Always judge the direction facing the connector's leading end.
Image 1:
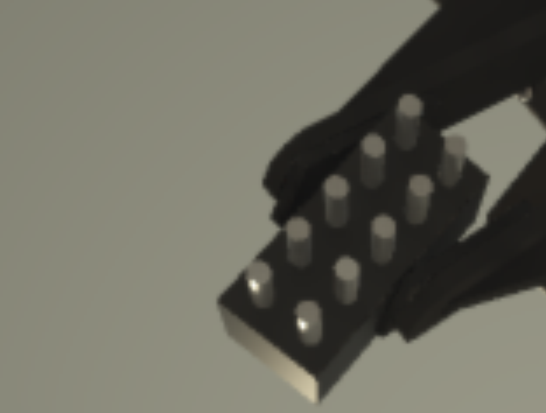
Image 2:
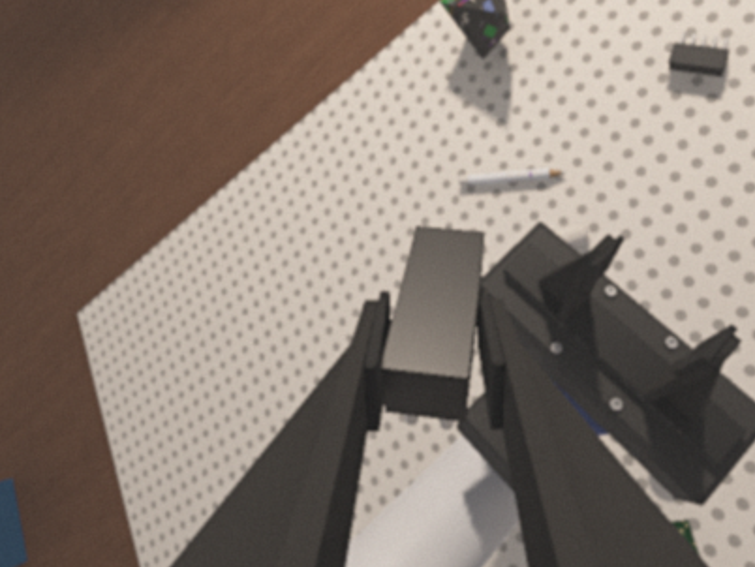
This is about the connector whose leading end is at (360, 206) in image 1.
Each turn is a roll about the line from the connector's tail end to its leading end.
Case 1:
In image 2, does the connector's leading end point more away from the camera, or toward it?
away
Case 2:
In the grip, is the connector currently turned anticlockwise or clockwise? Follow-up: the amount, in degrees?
9° anticlockwise
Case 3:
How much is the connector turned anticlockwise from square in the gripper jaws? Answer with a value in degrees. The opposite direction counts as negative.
9
